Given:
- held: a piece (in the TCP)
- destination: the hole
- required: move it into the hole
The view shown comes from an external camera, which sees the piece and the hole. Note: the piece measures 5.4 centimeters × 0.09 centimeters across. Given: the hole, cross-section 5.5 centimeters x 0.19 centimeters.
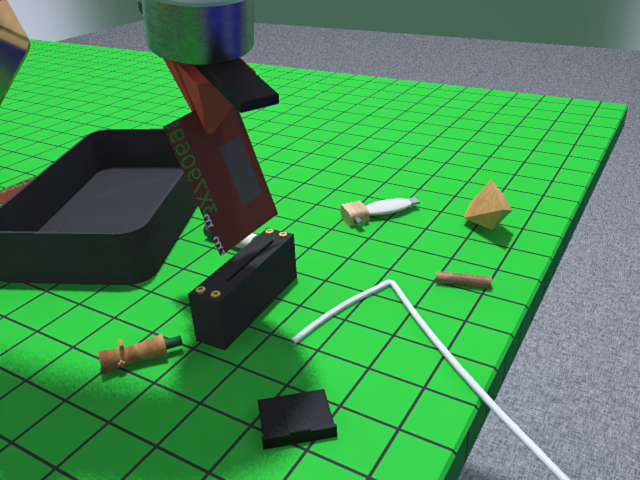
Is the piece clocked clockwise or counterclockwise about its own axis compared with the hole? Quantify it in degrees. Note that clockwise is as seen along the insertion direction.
Clockwise, 12°

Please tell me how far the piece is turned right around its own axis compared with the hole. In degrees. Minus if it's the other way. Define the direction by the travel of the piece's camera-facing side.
-12

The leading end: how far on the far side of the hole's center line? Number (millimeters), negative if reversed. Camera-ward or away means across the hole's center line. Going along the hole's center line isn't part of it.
3.9

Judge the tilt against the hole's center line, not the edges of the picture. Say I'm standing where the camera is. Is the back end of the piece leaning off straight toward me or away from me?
Away

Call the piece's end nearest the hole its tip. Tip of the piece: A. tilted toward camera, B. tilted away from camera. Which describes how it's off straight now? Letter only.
A

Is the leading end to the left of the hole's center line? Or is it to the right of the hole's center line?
Right

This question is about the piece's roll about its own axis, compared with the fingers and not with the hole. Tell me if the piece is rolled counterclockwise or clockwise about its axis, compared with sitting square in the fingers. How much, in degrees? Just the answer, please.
Counterclockwise, 22°
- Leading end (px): [250, 234]
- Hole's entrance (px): [251, 259]
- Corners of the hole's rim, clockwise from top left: [226, 280], [271, 240], [273, 241], [228, 280]
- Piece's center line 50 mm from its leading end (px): [221, 163]
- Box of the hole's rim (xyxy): [226, 240, 273, 280]
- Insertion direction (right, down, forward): [0.04, 0.87, 0.49]
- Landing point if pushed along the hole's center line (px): [252, 256]
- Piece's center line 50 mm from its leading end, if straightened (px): [242, 161]
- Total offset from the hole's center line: 4.1 mm
